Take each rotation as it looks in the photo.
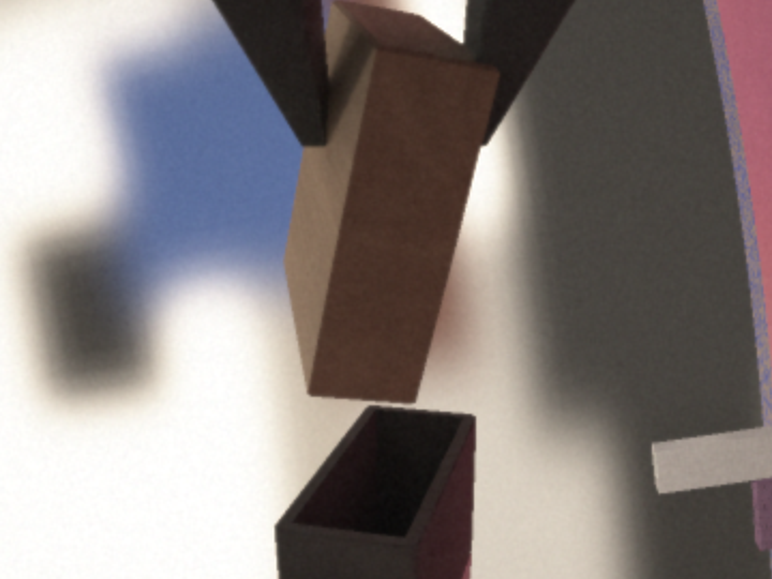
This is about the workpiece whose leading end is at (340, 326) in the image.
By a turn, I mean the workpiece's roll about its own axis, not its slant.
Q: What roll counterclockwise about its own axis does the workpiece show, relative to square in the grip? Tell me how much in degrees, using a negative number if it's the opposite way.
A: +11
